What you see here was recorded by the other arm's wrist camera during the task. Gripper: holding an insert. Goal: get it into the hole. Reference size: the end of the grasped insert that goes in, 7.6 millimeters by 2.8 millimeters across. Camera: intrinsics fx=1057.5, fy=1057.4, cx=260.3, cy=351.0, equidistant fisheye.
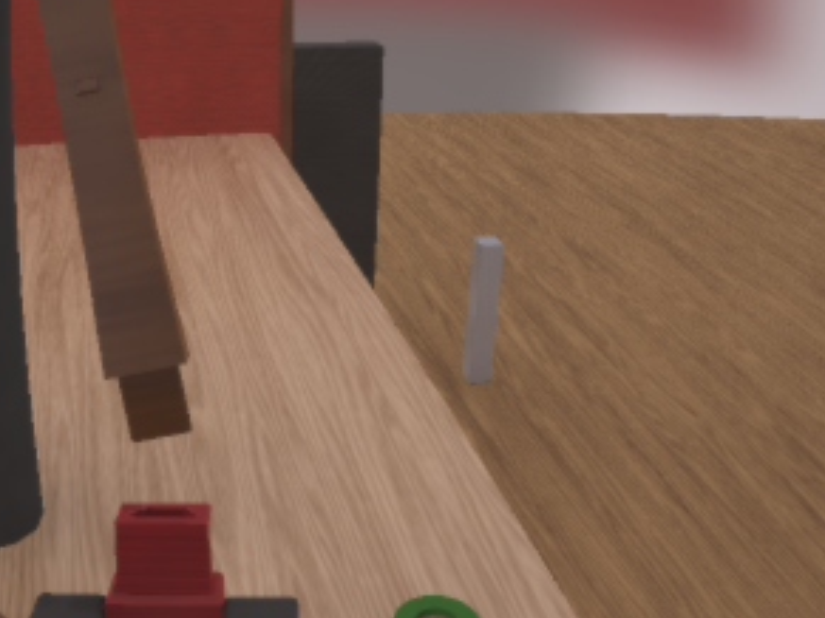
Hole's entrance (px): (163, 511)
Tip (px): (162, 435)
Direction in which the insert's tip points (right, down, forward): [0.19, 0.97, 0.12]
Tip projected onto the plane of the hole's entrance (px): (164, 504)

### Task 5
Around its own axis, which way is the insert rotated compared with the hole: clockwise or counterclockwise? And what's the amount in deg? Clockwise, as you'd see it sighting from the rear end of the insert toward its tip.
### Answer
2° counterclockwise

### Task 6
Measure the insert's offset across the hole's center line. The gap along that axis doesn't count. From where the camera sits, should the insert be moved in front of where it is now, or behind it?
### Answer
in front

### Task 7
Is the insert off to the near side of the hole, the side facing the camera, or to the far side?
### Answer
far

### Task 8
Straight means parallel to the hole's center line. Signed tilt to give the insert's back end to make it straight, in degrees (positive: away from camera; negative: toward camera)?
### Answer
-5°

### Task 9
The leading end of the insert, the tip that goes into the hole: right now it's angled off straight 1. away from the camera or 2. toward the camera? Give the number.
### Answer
2

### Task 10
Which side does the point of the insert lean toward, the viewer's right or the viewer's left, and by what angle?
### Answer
The viewer's right, 11°

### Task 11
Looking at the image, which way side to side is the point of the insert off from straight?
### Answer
Right
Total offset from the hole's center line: 2.4 mm
